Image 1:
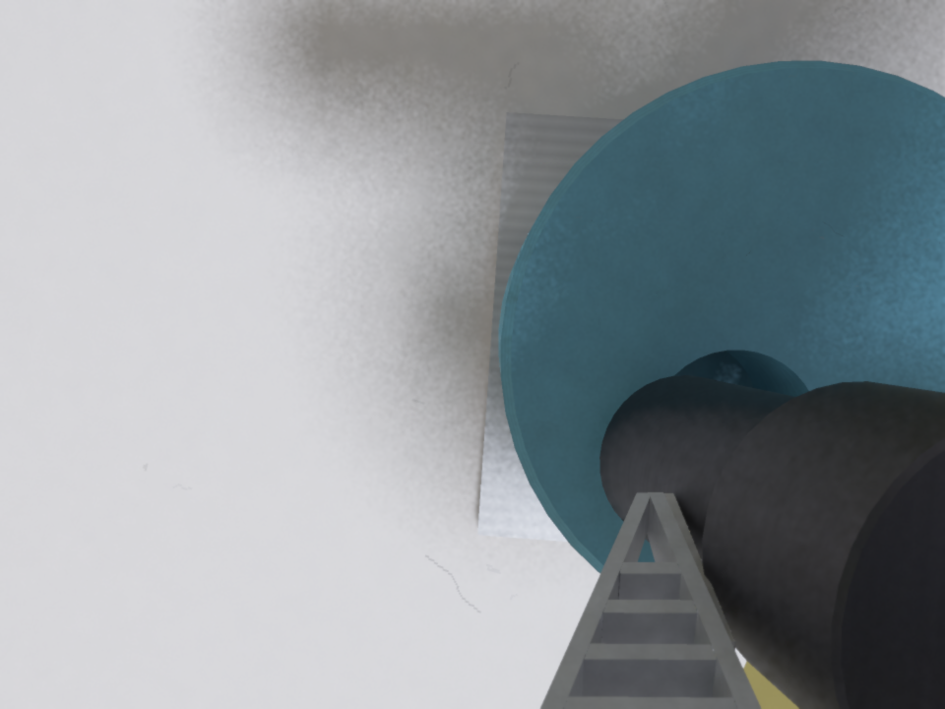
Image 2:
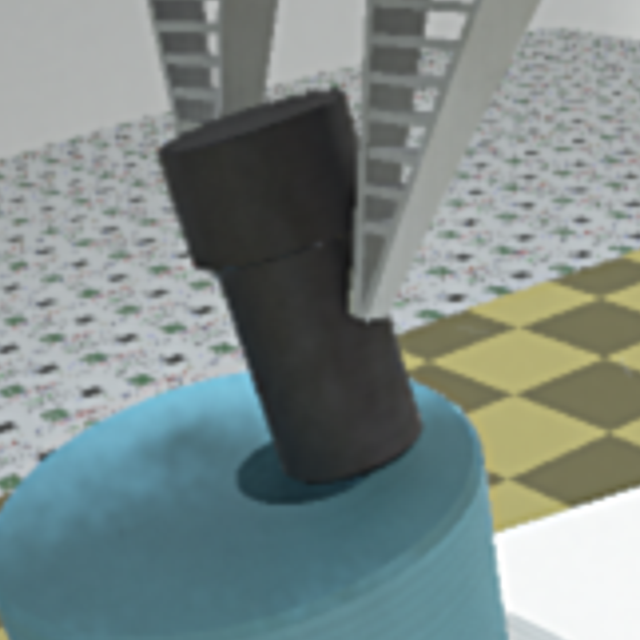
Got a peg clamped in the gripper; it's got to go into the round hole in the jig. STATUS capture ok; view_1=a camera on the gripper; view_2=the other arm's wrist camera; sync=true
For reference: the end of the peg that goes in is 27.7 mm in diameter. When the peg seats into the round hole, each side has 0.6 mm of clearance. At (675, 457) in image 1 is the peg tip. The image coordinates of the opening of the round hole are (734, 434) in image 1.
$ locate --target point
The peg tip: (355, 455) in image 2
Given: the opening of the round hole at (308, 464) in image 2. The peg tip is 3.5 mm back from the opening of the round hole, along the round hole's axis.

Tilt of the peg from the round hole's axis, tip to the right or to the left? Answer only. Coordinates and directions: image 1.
Left

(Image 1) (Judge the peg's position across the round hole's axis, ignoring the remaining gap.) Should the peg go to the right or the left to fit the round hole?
It should go to the right.

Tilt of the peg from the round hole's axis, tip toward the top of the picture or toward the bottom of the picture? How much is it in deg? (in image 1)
0 degrees

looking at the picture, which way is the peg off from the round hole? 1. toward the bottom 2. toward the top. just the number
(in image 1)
1

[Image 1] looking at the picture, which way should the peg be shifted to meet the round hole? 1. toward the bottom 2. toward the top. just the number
2
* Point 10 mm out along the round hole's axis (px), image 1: (755, 445)
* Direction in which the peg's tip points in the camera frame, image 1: [-0.16, -0.06, 0.99]
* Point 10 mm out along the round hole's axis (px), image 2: (298, 419)
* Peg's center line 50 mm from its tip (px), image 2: (276, 205)
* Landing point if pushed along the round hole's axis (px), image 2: (358, 470)
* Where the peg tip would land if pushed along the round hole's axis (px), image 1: (670, 452)

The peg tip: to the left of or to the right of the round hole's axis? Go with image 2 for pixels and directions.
Right

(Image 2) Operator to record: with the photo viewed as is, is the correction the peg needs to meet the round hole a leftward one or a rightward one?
Leftward

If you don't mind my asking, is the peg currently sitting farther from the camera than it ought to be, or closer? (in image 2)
closer
